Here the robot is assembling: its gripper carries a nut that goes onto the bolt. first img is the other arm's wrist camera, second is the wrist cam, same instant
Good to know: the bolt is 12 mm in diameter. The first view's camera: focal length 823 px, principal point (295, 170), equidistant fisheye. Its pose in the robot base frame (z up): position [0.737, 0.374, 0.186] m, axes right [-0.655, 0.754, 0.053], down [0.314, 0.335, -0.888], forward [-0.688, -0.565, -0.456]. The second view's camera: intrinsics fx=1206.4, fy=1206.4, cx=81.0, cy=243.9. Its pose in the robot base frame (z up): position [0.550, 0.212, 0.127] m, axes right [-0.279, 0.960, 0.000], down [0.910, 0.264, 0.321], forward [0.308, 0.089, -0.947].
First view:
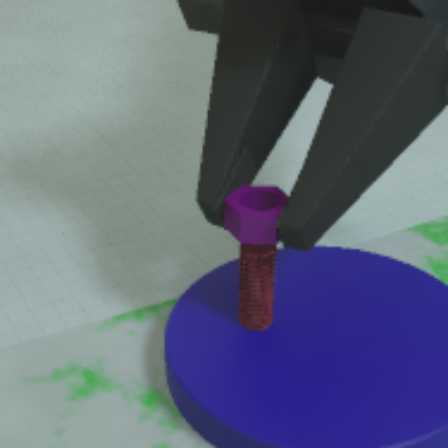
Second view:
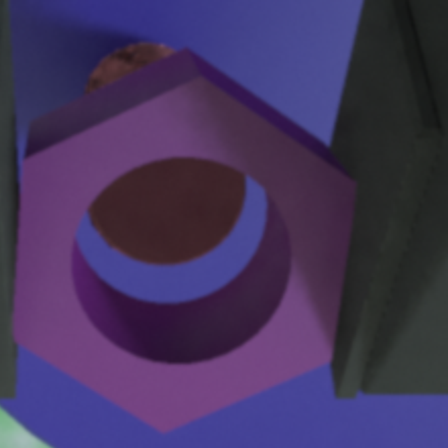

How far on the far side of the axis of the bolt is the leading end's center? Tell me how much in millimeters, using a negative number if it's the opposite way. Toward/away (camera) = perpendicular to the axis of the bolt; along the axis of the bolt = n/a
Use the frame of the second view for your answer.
0
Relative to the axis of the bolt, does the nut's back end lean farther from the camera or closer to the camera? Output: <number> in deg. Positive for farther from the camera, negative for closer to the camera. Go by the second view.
0.0
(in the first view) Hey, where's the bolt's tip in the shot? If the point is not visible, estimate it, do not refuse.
(258, 245)
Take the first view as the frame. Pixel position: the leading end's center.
(258, 228)
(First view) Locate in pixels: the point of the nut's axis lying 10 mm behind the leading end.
(259, 200)
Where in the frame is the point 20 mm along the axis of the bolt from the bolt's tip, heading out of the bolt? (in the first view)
(260, 190)
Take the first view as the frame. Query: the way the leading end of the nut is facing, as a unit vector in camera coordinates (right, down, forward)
[-0.05, 0.89, 0.46]
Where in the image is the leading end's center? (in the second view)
(169, 212)
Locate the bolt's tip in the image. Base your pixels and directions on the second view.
(166, 191)
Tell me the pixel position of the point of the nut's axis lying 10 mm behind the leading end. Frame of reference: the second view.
(181, 262)
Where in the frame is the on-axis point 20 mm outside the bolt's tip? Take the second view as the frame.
(190, 292)
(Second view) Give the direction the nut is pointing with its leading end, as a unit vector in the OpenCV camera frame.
[0.00, -0.32, 0.95]
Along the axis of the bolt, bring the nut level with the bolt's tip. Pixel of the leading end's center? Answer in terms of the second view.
(163, 187)
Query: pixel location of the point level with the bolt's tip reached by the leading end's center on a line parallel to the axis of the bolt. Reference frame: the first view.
(258, 244)
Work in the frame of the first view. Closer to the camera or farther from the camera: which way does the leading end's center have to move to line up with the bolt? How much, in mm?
0 mm
